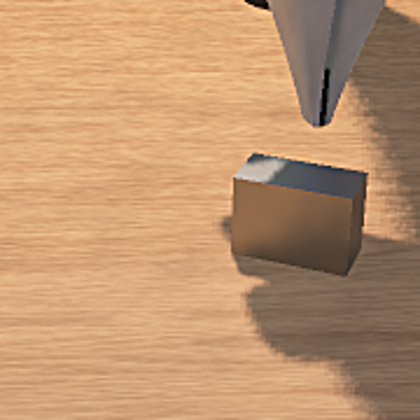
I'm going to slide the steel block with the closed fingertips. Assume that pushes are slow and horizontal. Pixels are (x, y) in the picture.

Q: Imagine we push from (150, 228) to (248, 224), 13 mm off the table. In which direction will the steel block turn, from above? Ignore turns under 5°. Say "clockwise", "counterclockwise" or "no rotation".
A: no rotation

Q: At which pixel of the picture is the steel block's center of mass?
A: (298, 213)
